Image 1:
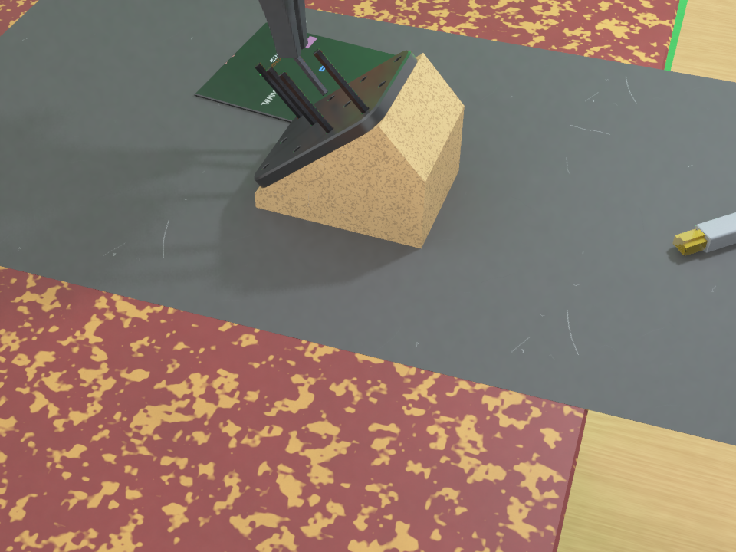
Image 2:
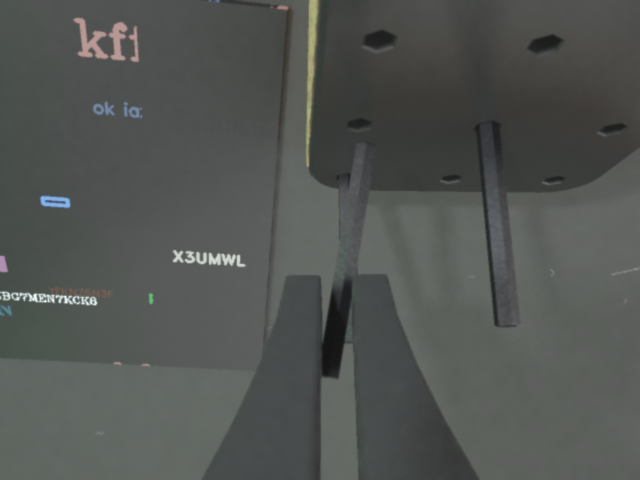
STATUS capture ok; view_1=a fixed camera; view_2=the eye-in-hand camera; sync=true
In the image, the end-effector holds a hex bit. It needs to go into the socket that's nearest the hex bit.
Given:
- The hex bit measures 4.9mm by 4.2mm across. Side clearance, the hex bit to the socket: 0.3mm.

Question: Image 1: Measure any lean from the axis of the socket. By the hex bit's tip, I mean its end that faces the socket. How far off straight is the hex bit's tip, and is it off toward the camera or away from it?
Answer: 11°, toward the camera
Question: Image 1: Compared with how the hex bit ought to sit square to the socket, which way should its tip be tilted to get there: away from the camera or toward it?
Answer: Away from the camera
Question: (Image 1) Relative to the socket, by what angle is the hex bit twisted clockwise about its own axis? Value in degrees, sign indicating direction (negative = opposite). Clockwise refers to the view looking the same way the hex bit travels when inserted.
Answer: -5
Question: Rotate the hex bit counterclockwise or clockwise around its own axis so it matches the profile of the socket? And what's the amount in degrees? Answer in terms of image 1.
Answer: clockwise, 5°
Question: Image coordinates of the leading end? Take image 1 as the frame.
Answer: [325, 93]
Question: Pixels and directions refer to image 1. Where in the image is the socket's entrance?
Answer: [331, 97]
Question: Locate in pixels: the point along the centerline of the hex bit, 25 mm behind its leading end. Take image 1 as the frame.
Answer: [300, 61]
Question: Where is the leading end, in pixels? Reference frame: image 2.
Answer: [366, 145]
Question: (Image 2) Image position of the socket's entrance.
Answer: [359, 125]
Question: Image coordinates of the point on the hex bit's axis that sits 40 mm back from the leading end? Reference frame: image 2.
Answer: [334, 336]
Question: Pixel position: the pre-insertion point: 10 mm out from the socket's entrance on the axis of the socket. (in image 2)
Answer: [360, 169]
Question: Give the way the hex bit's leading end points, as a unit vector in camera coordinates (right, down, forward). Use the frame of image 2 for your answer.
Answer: [0.17, -0.97, 0.19]
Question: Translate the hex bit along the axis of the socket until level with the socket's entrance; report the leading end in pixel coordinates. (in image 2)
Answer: [365, 125]
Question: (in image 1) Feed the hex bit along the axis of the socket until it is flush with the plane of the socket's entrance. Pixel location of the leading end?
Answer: [330, 99]
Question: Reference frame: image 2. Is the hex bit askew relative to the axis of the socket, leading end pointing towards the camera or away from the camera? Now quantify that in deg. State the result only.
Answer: towards, 4°
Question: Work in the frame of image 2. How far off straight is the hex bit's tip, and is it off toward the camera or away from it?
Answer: 4°, toward the camera
